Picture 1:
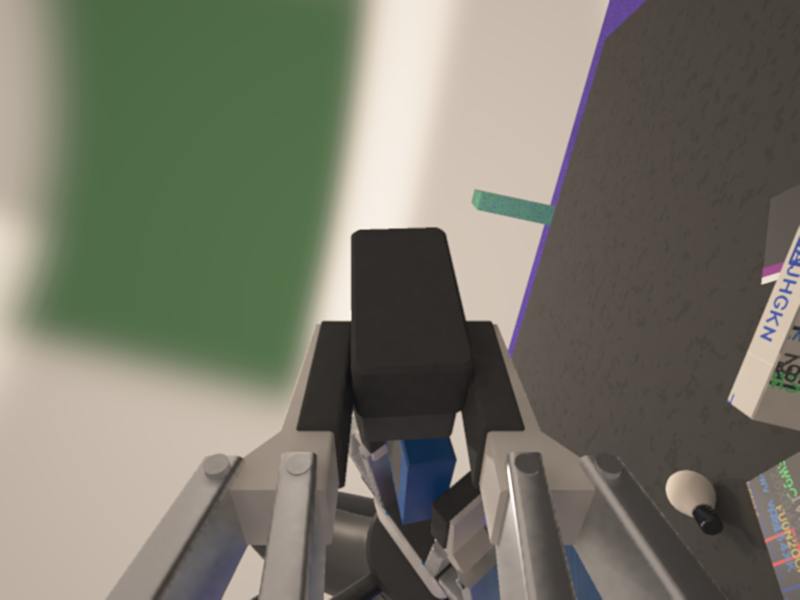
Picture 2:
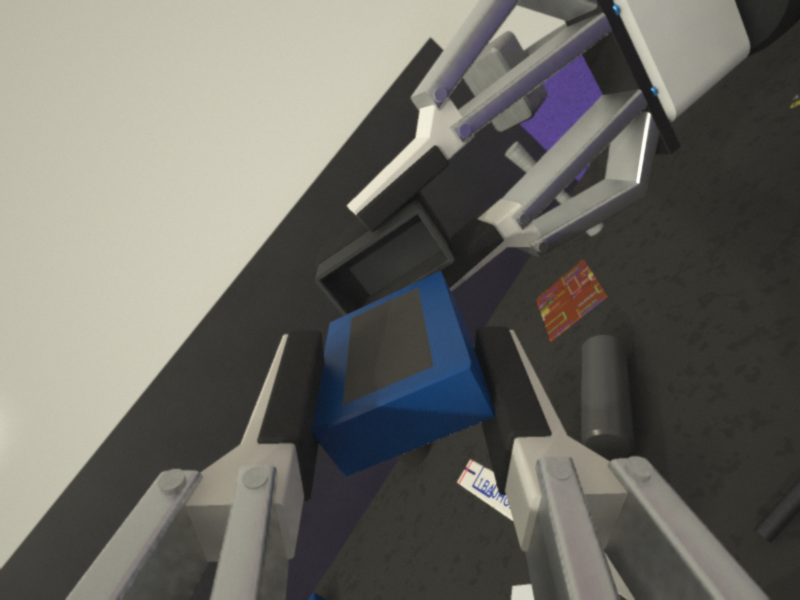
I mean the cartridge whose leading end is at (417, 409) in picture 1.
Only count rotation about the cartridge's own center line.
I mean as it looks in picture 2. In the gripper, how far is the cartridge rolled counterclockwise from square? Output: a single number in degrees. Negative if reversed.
+26
